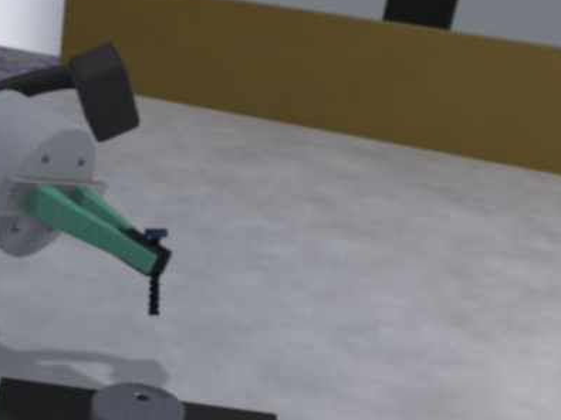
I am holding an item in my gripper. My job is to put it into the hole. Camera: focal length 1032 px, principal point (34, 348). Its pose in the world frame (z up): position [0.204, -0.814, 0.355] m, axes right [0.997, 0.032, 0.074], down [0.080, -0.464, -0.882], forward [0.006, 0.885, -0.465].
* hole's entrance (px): (142, 396)
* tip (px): (153, 315)
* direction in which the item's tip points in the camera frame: [-0.01, 0.99, 0.13]
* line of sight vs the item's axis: 84.3°
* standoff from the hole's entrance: 47 mm
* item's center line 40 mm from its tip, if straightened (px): (164, 240)
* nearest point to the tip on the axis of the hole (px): (153, 315)
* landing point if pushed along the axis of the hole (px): (142, 396)
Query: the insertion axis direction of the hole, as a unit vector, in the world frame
[0.00, 0.00, -1.00]
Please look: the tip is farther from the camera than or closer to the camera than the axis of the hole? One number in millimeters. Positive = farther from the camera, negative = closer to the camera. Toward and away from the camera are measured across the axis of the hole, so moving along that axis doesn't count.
+1
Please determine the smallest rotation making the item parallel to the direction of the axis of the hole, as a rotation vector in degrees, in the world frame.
[20, 4, 0]
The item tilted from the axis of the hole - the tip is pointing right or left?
right
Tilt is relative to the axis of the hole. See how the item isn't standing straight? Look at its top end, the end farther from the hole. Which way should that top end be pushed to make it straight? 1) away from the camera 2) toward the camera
2
